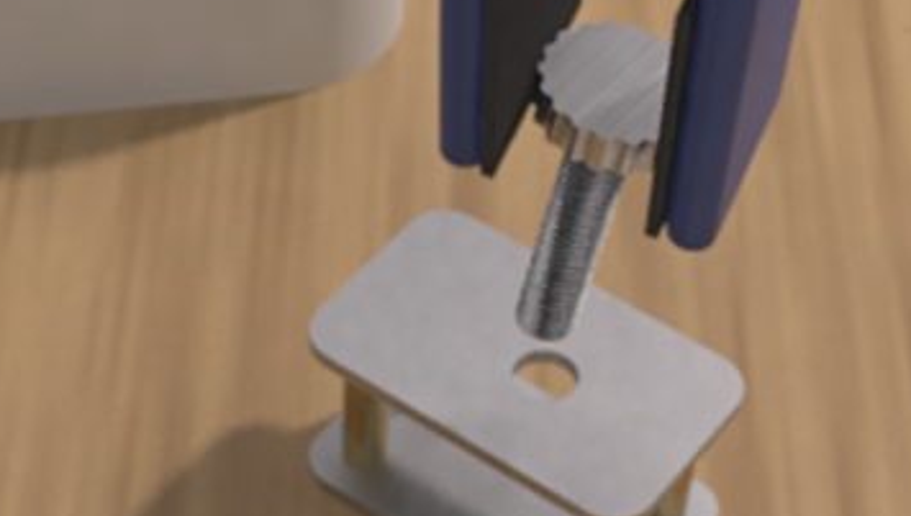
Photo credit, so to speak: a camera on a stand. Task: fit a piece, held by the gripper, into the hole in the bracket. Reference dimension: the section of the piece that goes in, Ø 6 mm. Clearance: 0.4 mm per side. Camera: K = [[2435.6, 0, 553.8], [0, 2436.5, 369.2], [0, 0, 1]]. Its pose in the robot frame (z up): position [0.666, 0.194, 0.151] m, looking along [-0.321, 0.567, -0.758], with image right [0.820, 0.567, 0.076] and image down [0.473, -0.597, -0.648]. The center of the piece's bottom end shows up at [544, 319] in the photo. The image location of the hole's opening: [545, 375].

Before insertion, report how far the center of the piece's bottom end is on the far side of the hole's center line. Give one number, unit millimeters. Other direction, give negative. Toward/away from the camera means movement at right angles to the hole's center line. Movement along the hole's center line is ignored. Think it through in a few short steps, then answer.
Lower end at [544, 319], hole at [545, 375]
Gap along the axis ≈ 11.2 mm
Pushed straight in, it lands at [536, 393]
Its miss has a component of 18.9 px towards the camera
Scale that way ≈ 7.62 px/mm
Offset = 18.9 / 7.62 = 2.5 mm
=> -2.5
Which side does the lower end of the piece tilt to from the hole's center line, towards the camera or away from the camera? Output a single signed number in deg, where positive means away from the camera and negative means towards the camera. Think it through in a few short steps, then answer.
If it were straight, the piece would be seen about 42° from end-on
It's seen about 40° from end-on
Its top leans 42 - 40 = 2° towards the camera, so its lower end points away from the camera
=> 2
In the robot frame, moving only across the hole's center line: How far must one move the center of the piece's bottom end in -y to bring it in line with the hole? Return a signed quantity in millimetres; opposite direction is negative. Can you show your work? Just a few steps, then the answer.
Move right ≈ 0.7 mm, along [0.87, 0.50, 0.00]
Move away from the camera ≈ 2.5 mm, along [-0.50, 0.87, 0.00]
y: 0.7 × 0.5 + 2.5 × 0.87 = 2.5 mm
=> -2.5
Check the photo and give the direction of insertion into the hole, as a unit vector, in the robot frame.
[0.00, 0.00, -1.00]
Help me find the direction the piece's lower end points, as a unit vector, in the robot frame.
[-0.13, -0.03, -0.99]
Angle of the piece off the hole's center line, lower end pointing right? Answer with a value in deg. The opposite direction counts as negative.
-7
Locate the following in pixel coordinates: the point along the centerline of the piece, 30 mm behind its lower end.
[612, 107]
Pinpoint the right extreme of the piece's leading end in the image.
[574, 325]
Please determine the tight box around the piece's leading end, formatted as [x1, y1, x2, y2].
[515, 295, 574, 343]
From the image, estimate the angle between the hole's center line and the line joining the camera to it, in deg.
41°
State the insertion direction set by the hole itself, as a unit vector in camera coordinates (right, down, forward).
[-0.08, 0.65, 0.76]
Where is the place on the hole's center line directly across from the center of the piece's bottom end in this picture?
[554, 301]
